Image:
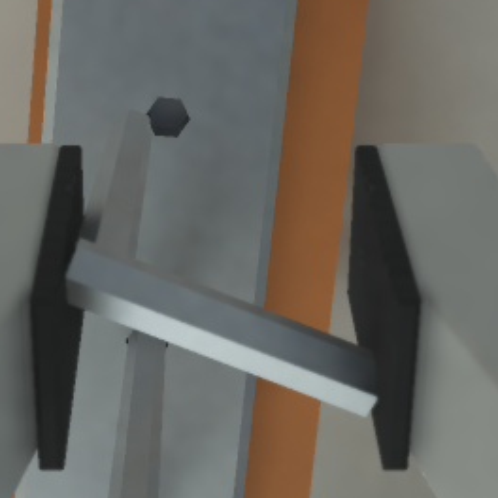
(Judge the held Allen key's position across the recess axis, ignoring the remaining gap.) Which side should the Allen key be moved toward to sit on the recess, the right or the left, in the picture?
right

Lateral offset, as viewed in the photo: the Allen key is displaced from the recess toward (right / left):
Left

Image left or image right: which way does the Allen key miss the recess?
Image left

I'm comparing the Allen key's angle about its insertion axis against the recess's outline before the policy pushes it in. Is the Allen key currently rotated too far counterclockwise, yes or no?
No.

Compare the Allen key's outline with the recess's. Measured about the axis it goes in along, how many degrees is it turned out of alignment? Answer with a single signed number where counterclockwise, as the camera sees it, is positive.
-16 degrees

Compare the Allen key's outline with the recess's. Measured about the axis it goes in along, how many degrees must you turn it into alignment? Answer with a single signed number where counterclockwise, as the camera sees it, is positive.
+16 degrees

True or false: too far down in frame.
False

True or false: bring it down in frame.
True
